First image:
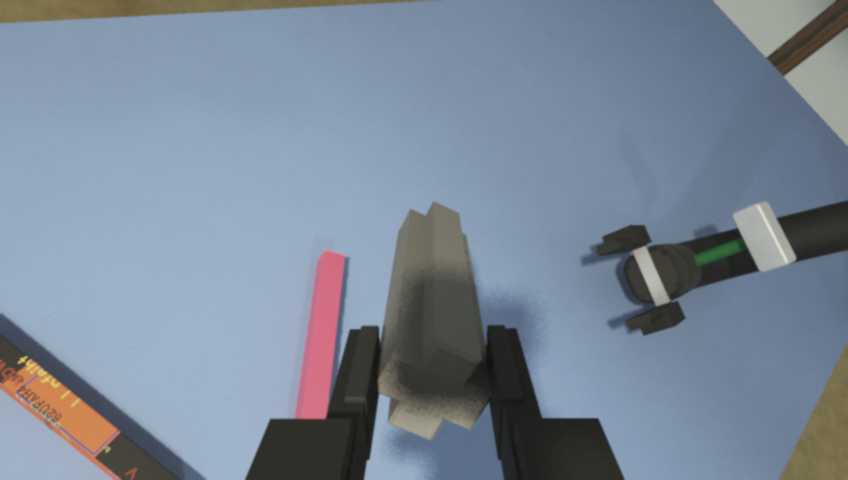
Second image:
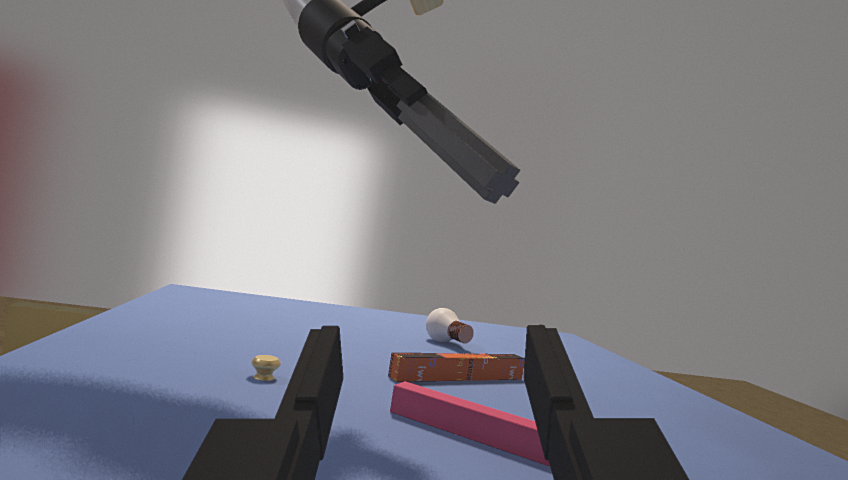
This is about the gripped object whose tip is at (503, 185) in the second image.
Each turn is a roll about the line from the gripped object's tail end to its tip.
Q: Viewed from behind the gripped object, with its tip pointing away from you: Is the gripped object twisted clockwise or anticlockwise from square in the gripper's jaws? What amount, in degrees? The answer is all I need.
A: 27° clockwise
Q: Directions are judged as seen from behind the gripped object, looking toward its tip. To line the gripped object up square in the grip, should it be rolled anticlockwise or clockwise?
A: Anticlockwise
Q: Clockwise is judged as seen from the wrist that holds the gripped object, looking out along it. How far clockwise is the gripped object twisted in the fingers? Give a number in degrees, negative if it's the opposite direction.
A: 27
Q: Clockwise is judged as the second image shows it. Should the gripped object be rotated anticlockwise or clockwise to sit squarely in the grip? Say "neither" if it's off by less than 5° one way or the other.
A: Clockwise
